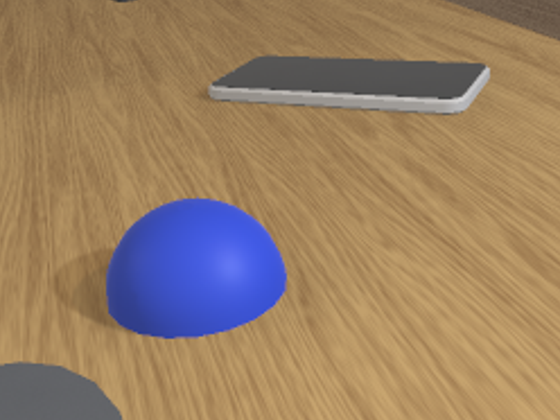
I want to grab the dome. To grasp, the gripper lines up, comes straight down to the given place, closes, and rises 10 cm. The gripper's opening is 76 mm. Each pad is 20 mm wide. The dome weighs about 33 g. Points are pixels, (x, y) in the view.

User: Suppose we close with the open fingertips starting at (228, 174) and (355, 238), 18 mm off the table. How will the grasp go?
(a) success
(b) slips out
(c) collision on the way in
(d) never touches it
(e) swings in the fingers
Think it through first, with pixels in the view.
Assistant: Way in: clear.
Between the pads: nothing. They close 5 mm to the side of it.
Answer: d
